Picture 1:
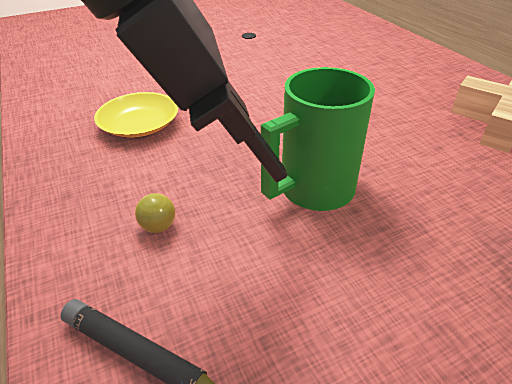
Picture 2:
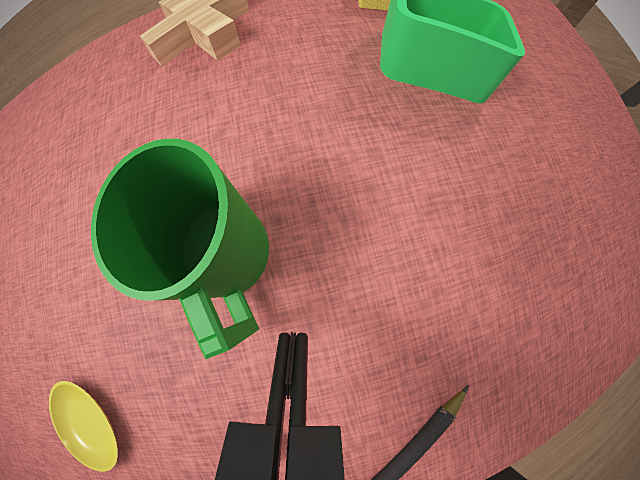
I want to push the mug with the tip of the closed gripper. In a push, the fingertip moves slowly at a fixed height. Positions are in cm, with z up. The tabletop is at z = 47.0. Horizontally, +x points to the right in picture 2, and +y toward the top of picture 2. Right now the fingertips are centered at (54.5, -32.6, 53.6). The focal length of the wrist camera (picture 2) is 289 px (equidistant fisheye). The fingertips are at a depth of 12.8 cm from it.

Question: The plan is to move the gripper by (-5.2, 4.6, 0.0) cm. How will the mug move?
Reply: It slides along with almost no turn.

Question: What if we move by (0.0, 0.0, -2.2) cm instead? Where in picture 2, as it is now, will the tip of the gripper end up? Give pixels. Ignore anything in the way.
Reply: (295, 333)

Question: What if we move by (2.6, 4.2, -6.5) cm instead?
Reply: (338, 263)

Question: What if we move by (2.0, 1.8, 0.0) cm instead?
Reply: (336, 303)

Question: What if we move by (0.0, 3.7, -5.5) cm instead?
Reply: (300, 269)

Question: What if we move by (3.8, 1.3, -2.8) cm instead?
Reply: (365, 308)

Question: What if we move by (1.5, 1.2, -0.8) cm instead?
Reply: (324, 314)

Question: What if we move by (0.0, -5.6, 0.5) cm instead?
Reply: (294, 449)

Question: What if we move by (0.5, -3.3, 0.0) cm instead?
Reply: (305, 406)
